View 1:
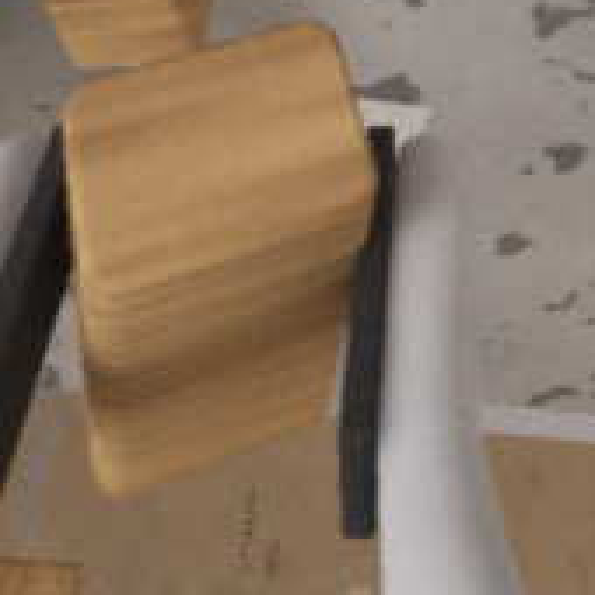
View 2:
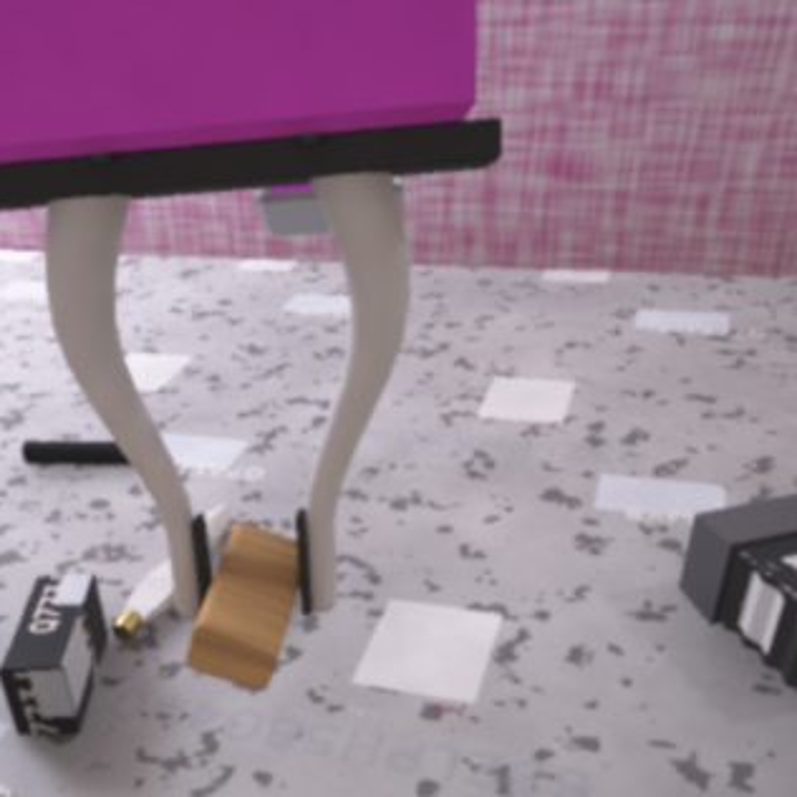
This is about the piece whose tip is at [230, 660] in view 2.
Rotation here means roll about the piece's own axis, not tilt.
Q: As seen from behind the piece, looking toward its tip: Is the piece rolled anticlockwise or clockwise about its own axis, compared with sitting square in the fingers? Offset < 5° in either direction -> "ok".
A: Anticlockwise
